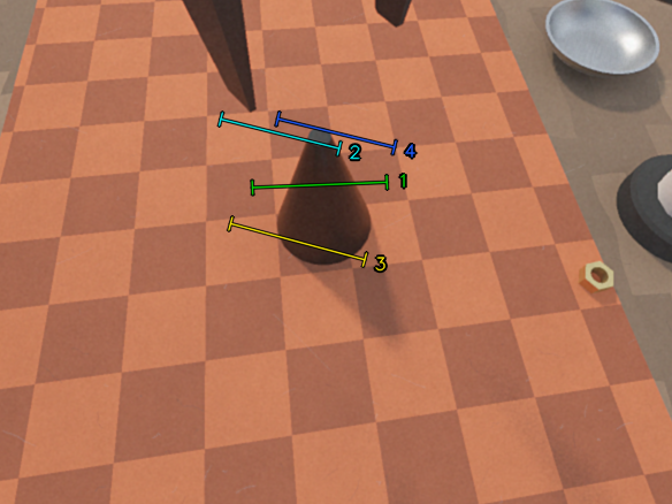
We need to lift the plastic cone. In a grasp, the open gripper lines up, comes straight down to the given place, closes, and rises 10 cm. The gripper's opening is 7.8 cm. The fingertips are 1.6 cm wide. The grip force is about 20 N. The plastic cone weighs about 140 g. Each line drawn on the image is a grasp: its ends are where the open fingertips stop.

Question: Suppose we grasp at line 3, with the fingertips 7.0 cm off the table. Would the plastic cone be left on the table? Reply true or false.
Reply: true
